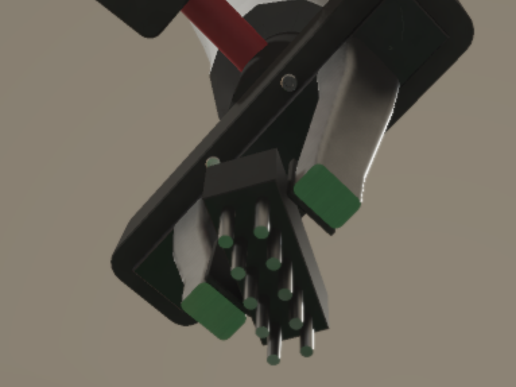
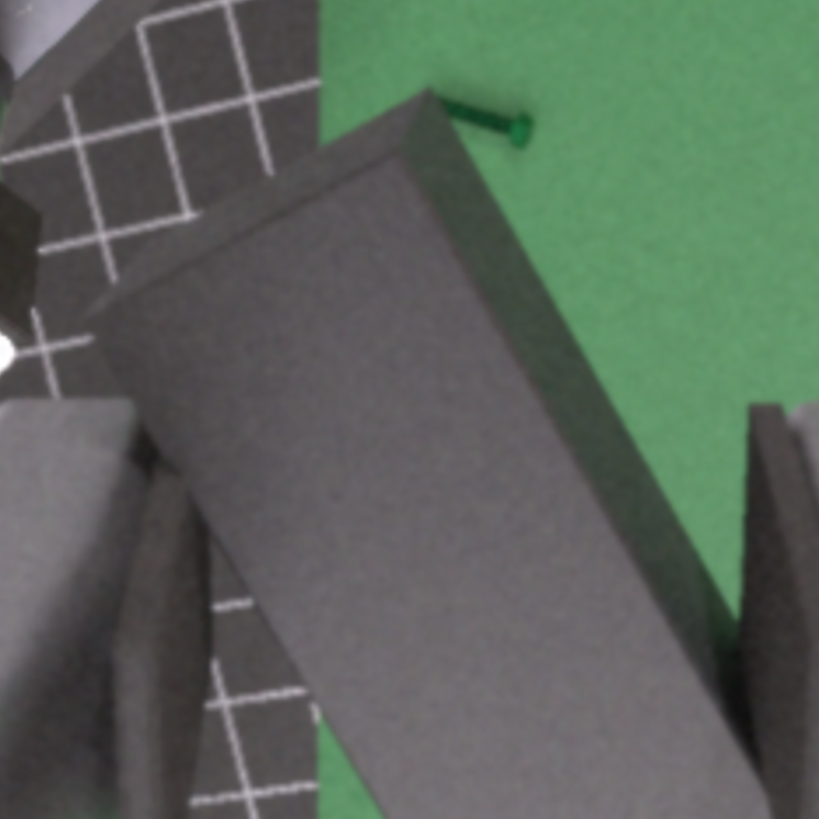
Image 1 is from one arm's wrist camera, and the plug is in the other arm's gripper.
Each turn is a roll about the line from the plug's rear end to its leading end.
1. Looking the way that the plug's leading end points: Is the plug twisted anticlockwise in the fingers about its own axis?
Yes

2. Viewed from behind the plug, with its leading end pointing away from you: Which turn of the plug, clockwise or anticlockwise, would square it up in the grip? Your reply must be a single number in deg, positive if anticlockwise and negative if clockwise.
-30

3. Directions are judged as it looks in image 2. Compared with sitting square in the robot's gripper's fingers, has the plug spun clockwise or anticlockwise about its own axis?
Anticlockwise

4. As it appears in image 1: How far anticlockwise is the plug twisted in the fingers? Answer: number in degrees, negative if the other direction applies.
-30

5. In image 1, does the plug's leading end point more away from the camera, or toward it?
Toward
